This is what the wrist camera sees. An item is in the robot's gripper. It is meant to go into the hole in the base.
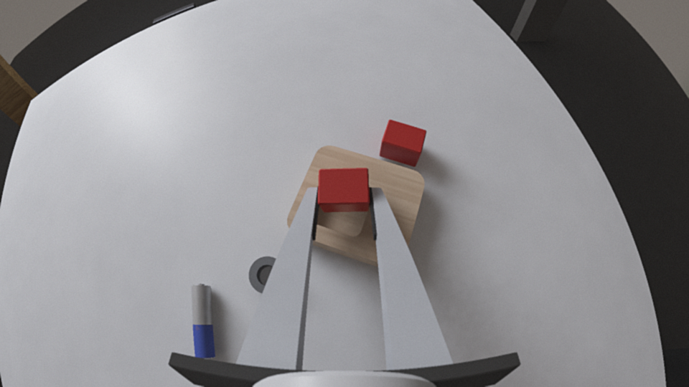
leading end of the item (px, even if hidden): (345, 195)
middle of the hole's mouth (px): (338, 208)
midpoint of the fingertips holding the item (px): (344, 189)
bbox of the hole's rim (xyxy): [303, 180, 372, 238]
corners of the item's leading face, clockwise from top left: (324, 181), (366, 180), (367, 210), (324, 211)
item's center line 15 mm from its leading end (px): (344, 188)
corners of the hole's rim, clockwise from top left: (320, 180), (372, 197), (358, 238), (303, 219)
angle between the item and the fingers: 53.5 degrees
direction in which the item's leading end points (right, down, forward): [0.06, 0.28, 0.96]
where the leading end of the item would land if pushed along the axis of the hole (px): (345, 197)
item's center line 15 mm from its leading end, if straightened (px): (345, 186)
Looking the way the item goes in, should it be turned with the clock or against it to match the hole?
With it
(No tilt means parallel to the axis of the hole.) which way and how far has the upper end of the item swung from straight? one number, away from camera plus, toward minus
-6.5°
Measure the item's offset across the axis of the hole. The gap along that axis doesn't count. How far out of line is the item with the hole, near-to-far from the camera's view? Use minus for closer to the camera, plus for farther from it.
+7 mm
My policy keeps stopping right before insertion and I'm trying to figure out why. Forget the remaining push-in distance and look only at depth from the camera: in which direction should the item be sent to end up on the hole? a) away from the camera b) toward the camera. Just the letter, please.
b
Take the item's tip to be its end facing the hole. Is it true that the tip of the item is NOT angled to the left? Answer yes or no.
yes
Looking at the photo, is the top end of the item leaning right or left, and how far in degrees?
Left, 3.3°
